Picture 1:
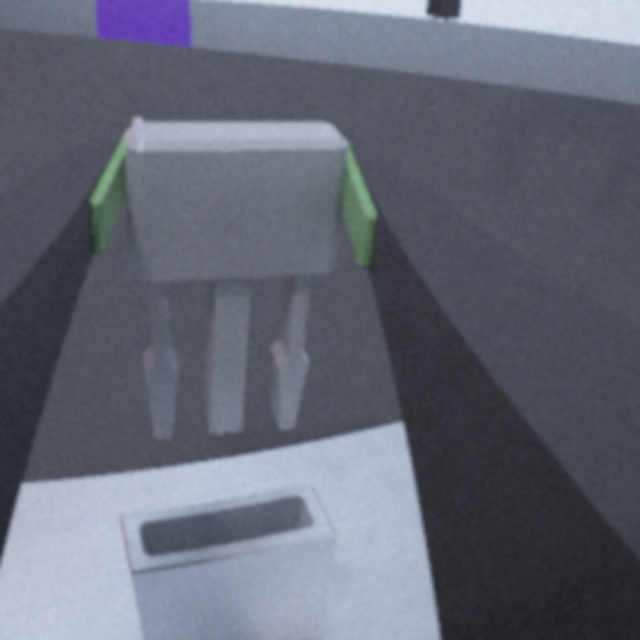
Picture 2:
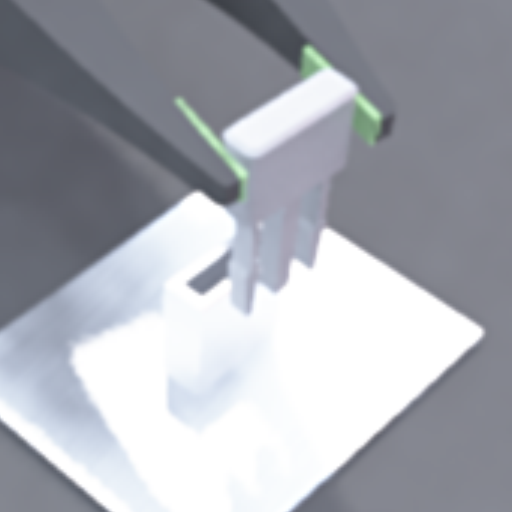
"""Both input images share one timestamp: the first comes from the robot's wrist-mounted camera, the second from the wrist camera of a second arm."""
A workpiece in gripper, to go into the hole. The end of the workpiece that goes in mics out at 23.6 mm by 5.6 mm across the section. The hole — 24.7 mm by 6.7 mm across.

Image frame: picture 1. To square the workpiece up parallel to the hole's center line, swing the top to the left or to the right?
left
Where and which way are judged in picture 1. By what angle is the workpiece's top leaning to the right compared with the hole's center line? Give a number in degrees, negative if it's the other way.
3
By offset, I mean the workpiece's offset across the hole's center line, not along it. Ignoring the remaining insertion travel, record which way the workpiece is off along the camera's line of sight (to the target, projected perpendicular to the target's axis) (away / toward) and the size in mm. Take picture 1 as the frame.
Away, 16 mm
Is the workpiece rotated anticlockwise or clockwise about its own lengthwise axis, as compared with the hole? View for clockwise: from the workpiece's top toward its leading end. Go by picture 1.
clockwise
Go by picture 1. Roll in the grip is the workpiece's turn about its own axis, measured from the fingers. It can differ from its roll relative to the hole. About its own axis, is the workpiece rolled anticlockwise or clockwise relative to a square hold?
anticlockwise
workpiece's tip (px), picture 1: (223, 422)
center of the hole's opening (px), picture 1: (226, 526)
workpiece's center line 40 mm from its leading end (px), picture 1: (234, 183)
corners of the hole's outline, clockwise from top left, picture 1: (136, 522), (301, 493), (316, 525), (144, 558)
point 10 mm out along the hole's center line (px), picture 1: (225, 480)
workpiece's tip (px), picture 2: (273, 285)
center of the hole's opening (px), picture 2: (228, 263)
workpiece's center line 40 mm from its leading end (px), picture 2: (289, 138)
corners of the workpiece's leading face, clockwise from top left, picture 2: (227, 303), (299, 253), (317, 268), (246, 318)
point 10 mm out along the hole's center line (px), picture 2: (231, 230)
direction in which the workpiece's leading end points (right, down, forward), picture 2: [-0.01, 0.53, 0.85]
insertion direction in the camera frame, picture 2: [-0.03, 0.56, 0.83]
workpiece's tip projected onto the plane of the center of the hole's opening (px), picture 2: (270, 306)
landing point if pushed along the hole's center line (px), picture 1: (223, 452)
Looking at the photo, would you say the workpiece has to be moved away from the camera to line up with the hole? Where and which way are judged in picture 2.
Yes
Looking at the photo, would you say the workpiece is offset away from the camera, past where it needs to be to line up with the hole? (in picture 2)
No
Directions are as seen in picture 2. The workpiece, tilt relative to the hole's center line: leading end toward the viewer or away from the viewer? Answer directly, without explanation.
away
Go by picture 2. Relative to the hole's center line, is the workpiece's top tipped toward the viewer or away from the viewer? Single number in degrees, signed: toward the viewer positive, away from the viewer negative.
2
